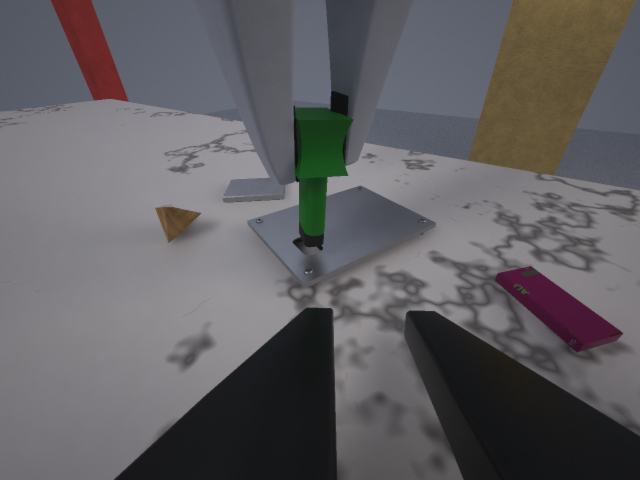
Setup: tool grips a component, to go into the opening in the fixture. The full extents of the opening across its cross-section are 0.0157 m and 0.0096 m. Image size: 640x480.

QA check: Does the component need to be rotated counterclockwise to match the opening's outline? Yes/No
Yes
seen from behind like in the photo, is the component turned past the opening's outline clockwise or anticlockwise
clockwise
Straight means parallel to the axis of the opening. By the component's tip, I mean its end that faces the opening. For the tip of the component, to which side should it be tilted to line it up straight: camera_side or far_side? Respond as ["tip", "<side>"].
["tip", "far_side"]
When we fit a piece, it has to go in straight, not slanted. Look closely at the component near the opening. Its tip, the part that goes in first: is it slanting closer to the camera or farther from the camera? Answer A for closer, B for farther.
A
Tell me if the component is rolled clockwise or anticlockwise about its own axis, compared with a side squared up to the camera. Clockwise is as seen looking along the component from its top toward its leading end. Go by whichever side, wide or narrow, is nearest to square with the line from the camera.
Anticlockwise
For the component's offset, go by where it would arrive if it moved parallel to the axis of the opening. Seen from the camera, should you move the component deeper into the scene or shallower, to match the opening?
Deeper
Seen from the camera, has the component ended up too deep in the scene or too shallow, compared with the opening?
Too shallow
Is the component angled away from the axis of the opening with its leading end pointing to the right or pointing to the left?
Left
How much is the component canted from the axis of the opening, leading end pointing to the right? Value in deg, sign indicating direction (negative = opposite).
-4
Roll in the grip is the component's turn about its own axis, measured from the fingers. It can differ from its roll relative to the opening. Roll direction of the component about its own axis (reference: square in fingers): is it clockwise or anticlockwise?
Clockwise
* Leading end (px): (310, 238)
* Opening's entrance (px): (307, 245)
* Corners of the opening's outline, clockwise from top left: (291, 240), (307, 235), (324, 249), (307, 256)
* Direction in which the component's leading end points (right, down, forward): [-0.04, 0.85, 0.53]
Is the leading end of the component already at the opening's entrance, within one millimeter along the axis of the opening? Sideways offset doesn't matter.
No
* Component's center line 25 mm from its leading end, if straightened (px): (308, 189)
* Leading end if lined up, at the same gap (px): (306, 231)
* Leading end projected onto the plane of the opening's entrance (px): (311, 251)
